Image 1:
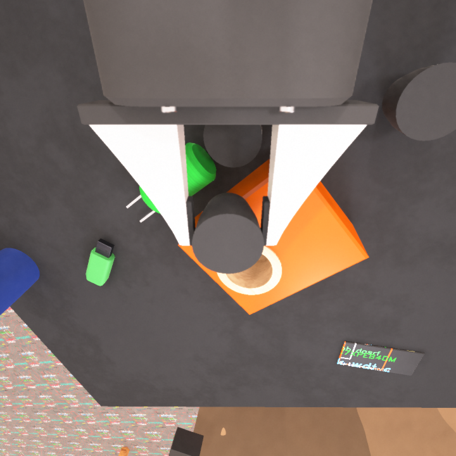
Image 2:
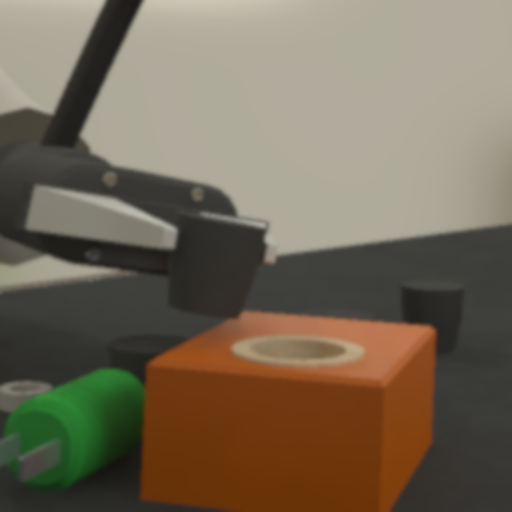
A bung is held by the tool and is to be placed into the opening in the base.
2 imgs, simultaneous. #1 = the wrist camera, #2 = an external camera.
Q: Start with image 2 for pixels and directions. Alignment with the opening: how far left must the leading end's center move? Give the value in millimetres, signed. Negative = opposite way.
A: -28.8

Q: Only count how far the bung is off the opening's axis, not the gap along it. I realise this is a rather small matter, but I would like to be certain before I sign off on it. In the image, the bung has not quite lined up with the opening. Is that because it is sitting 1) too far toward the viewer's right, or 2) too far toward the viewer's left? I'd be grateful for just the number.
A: 2

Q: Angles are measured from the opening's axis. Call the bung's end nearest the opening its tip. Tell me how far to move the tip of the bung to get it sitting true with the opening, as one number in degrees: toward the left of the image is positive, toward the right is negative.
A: -9°

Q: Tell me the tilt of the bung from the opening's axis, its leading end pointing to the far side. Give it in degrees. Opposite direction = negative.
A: -4

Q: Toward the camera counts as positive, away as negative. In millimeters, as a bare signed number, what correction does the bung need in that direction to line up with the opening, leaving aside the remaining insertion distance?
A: 27.3

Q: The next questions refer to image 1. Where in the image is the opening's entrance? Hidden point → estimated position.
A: (248,269)

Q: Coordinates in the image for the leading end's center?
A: (228,213)

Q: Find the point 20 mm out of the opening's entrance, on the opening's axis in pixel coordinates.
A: (244,293)

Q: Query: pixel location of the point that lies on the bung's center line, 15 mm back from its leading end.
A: (228,228)

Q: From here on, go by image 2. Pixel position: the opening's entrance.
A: (298,349)

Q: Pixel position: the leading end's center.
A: (203,311)

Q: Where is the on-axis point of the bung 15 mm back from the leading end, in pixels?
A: (213,263)

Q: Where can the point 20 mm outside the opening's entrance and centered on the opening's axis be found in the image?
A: (301,280)

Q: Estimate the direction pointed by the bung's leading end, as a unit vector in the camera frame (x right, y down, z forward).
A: [-0.18, 0.98, -0.12]

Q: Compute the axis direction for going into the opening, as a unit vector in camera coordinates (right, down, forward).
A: [-0.04, 1.00, -0.03]

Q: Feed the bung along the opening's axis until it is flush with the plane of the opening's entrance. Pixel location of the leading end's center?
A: (202,328)

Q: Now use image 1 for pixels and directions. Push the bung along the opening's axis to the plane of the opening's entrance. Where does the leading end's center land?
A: (229,209)

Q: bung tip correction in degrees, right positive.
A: 10

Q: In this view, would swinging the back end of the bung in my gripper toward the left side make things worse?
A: No
